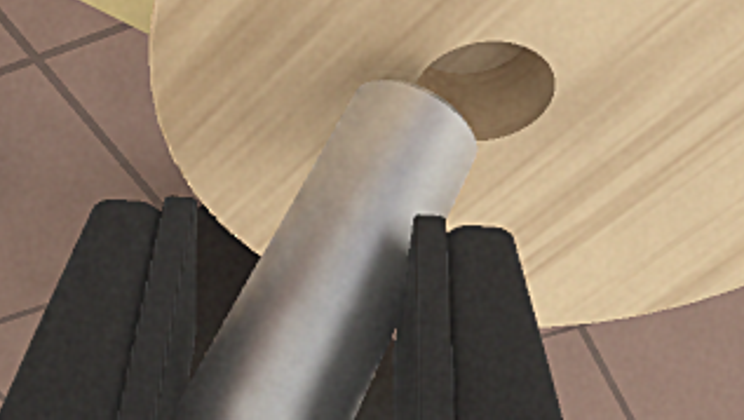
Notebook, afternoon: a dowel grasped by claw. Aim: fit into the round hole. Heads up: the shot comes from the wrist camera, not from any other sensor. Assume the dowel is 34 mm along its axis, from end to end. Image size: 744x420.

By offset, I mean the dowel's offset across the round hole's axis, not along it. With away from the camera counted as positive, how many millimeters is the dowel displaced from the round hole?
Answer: -1.4 mm

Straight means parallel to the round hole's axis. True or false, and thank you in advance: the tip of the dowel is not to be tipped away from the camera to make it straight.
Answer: False

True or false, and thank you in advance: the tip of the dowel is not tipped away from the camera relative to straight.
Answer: True

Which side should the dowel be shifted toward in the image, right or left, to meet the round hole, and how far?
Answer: Right, 6.2 mm

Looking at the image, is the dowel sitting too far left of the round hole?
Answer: Yes

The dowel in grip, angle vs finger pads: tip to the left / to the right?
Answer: right

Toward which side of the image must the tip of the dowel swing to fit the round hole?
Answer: Left

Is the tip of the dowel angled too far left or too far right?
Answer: Too far right
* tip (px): (418,117)
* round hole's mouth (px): (484,92)
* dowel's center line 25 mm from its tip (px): (280,383)
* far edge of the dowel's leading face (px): (428,150)
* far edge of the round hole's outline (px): (491,139)
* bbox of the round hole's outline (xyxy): [413, 41, 554, 141]
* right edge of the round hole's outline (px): (555,81)
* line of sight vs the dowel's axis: 61°
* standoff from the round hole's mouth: 2.8 mm
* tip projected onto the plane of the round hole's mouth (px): (415,93)
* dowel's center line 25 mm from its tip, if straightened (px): (457,388)
